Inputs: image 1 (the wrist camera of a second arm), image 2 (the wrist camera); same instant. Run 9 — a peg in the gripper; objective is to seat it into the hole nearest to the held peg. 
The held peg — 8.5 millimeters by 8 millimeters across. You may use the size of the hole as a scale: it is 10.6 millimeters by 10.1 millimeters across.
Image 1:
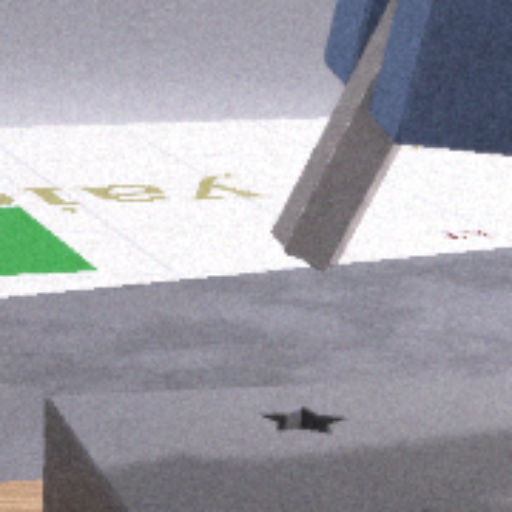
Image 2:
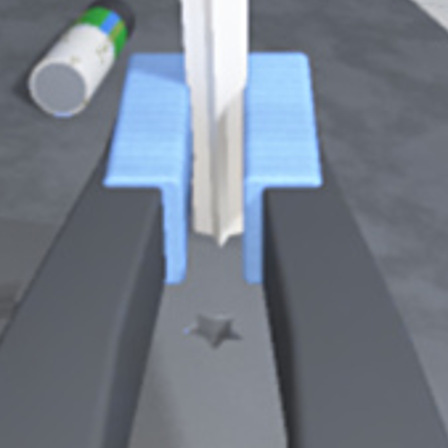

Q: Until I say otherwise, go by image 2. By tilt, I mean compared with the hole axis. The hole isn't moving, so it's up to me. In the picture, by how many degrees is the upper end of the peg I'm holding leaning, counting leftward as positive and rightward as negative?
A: 7°

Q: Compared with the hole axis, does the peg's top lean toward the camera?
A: Yes

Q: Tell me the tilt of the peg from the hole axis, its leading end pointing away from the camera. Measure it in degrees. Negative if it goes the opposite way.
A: 23

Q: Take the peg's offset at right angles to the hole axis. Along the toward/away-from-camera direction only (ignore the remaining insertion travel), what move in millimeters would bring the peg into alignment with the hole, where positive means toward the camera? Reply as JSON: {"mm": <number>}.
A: {"mm": 2}

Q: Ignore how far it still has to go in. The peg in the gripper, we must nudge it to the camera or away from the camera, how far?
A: To the camera, 2 mm.
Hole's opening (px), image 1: [302, 420]
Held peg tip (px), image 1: [301, 255]
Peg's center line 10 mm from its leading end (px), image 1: [345, 173]
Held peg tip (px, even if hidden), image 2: [220, 226]
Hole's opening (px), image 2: [214, 329]
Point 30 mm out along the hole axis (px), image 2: [243, 183]
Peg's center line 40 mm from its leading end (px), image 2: [216, 57]
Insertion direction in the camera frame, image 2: [-0.17, 0.89, 0.42]
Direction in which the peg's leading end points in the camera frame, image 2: [0.00, 0.68, 0.73]
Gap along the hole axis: 20 mm
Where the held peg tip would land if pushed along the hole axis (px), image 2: [202, 319]
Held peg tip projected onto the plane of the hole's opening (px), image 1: [288, 426]

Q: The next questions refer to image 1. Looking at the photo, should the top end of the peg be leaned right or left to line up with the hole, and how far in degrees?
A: Left, 24°

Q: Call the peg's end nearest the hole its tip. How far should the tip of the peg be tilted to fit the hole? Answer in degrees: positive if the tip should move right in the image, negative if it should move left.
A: +24°

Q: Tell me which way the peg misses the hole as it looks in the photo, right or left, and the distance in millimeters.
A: Left, 2 millimeters

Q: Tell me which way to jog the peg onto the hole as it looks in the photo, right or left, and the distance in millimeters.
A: Right, 2 millimeters
